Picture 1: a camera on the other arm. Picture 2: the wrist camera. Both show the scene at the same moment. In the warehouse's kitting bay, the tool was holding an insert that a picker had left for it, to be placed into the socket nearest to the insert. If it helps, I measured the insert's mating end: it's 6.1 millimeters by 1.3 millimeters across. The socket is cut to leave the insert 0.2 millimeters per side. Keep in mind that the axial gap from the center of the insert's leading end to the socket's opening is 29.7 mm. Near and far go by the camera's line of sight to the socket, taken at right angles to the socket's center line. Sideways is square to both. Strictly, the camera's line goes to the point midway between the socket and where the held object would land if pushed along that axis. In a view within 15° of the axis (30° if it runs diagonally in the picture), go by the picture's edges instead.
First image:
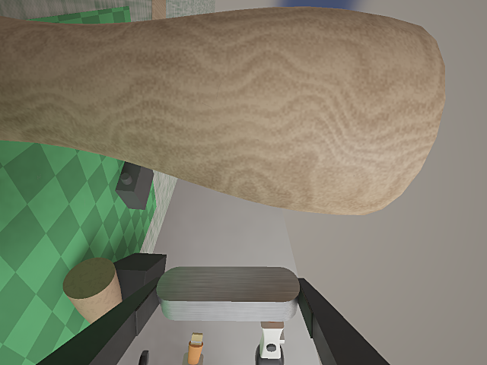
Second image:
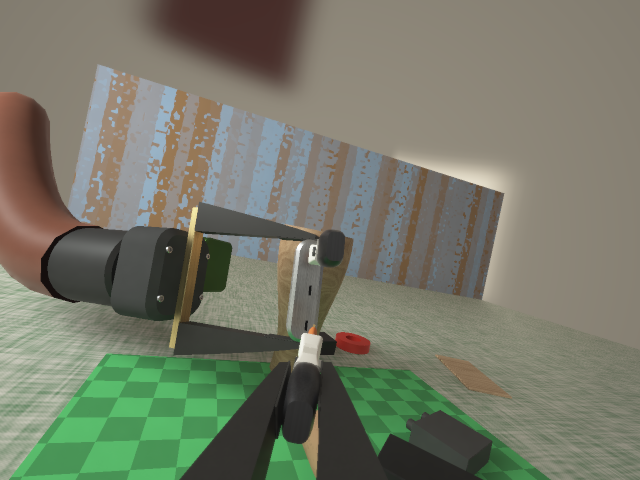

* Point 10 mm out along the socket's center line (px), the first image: (188, 312)
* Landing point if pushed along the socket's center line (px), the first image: (191, 300)
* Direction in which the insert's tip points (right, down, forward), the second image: [0.04, -0.06, 1.00]
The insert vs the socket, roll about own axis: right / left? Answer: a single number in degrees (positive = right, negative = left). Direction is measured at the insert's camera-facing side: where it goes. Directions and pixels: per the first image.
4
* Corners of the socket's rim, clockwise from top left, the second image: (305, 320), (308, 320), (306, 330), (304, 330)
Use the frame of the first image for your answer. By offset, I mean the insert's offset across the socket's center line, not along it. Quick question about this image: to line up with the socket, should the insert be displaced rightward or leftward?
It should be displaced leftward.
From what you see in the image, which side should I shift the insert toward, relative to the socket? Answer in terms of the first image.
The left
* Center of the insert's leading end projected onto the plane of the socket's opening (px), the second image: (306, 321)
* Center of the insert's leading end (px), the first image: (197, 333)
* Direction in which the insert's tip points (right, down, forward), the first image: [0.19, -0.94, -0.30]
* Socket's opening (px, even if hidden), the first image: (186, 300)
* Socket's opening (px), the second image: (306, 325)
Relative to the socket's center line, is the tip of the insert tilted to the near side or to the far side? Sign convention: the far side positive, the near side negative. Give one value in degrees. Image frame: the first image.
5
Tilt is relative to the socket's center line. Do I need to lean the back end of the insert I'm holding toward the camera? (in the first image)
No.
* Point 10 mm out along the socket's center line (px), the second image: (308, 328)
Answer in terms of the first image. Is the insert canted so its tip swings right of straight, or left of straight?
Right
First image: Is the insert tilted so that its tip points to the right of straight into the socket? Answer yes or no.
yes
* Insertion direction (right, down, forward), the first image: [-0.02, -0.89, -0.46]
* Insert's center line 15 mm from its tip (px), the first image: (194, 352)
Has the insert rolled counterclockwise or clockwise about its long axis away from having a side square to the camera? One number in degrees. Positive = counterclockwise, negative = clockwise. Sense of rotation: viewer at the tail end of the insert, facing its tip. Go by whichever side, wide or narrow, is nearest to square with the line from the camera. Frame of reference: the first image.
-2
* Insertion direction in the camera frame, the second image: [-0.16, 0.12, 0.98]
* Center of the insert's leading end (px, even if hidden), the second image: (313, 329)
